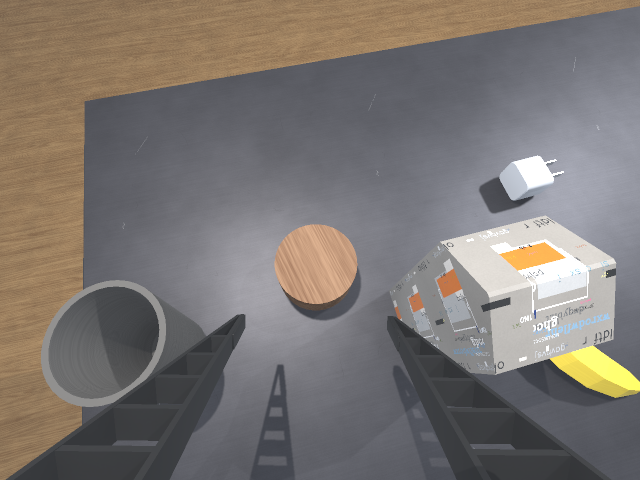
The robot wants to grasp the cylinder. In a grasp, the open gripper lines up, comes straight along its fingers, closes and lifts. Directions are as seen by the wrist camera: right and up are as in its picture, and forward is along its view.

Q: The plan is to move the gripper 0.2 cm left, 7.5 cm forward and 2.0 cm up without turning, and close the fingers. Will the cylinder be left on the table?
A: No.
